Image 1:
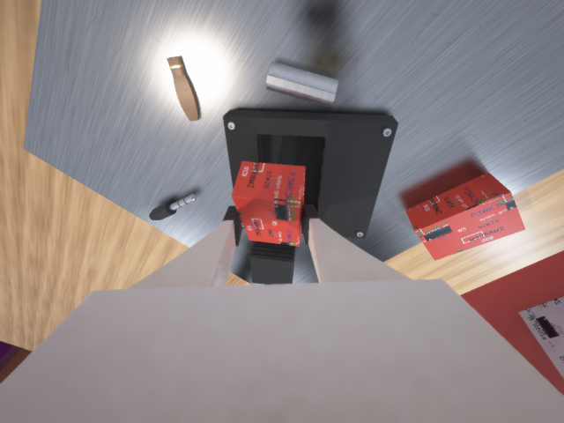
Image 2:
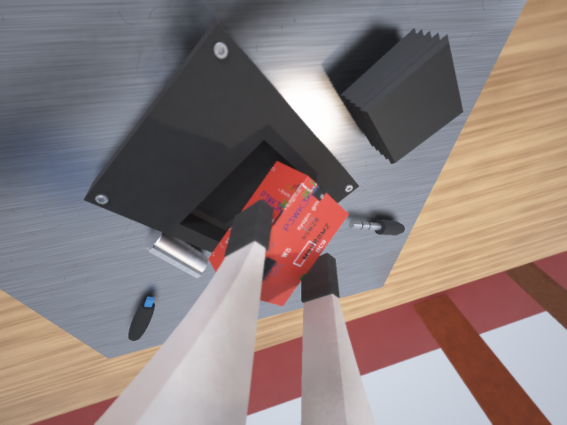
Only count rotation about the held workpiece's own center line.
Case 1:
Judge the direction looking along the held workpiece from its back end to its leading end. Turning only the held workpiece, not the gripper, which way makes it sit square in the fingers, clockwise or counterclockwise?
clockwise
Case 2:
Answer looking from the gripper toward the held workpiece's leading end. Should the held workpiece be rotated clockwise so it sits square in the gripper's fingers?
yes
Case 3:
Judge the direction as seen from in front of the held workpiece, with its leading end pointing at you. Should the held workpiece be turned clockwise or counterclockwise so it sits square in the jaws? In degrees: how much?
counterclockwise, 4.6 deg
